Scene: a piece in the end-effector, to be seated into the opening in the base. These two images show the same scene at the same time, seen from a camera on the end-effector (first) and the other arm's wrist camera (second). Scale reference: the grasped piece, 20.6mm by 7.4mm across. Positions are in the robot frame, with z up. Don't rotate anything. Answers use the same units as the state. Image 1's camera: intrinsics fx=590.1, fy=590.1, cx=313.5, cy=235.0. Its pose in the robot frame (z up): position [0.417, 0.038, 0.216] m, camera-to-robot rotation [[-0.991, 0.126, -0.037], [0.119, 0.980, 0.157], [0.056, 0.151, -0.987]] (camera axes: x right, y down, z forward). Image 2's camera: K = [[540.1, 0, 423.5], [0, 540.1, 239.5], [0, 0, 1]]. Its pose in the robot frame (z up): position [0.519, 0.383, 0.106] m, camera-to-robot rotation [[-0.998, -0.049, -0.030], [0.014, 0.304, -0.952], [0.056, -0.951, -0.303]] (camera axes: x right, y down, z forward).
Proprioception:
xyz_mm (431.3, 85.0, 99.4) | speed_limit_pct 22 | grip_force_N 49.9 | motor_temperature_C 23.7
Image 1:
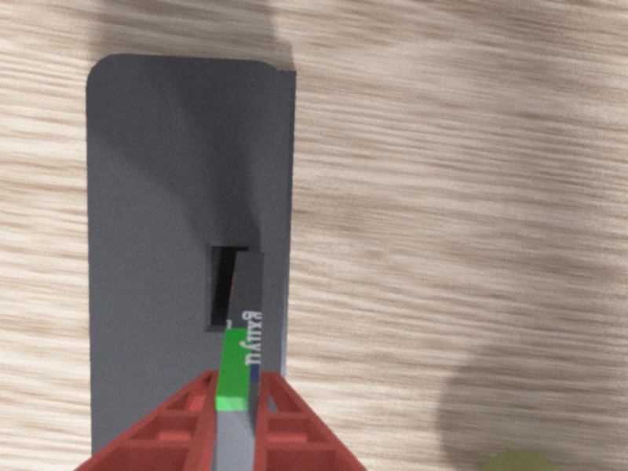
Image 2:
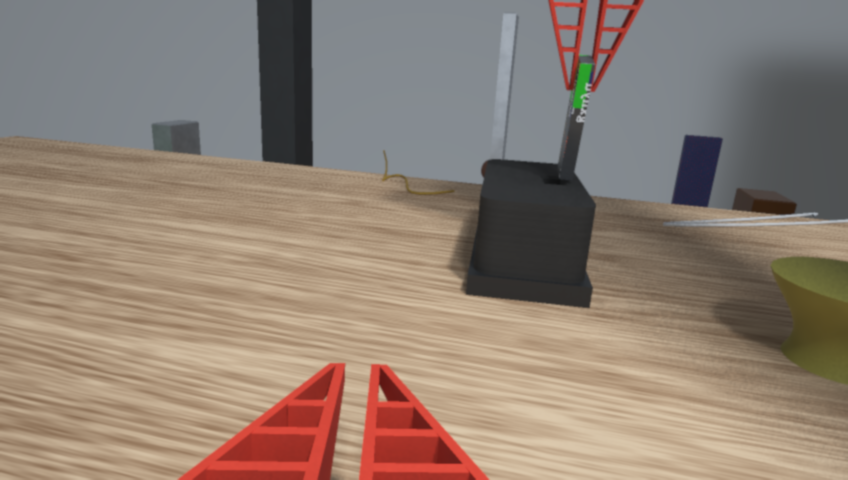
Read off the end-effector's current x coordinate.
431.3
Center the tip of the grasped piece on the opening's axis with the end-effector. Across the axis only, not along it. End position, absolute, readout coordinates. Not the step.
(437.8, 86.0, 99.4)
